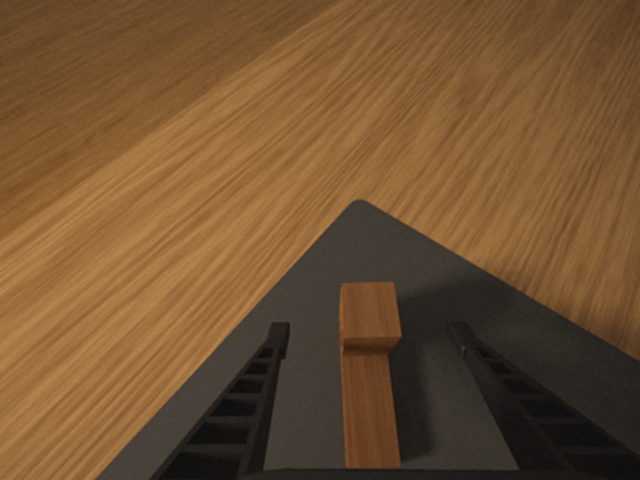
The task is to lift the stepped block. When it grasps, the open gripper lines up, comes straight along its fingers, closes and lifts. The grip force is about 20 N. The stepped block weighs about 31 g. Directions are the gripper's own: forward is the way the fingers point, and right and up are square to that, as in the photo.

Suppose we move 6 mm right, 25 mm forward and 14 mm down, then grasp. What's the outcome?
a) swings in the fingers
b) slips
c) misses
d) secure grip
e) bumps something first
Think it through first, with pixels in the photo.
Open fingertips: (306, 323) and (439, 322)
Their height above the table: 10 mm
Way in: clear.
The fingers overlap it by 27 mm from their tips.
Width at the pads: 26 mm
Once gripped, the pads press on it head-on.
Weight: about 31 g
Center of mass: (365, 351)
The pads can hold that.
Answer: d

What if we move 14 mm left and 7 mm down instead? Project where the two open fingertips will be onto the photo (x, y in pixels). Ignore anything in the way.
(264, 340) and (417, 339)

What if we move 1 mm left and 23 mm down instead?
(290, 364) and (439, 364)
